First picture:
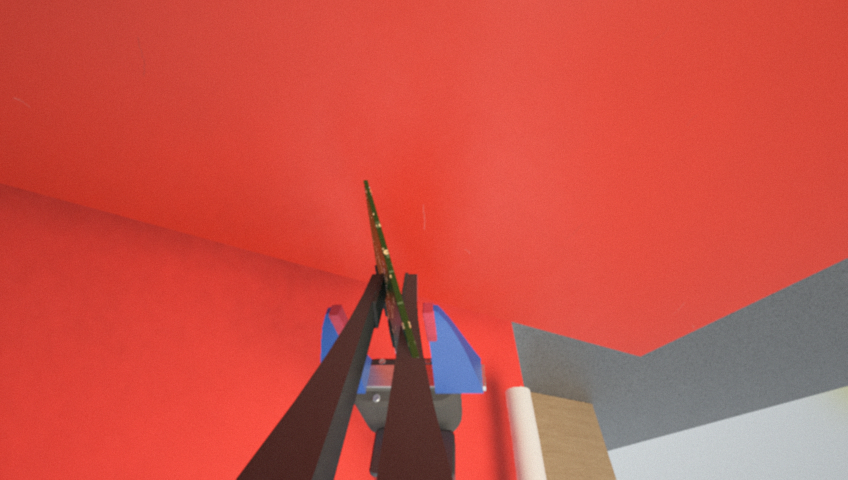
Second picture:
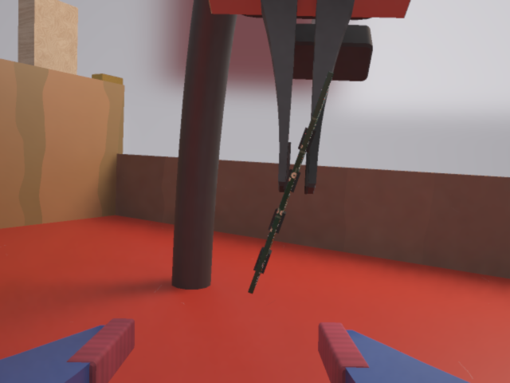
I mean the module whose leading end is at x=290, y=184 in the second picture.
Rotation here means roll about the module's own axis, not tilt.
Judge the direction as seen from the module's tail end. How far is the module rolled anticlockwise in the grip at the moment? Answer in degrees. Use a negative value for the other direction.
17

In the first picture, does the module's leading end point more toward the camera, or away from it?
Away

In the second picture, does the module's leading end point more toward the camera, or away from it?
Toward

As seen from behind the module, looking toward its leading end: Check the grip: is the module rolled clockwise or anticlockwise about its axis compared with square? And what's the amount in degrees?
17° anticlockwise

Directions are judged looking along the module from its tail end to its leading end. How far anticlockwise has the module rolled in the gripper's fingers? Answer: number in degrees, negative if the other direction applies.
17
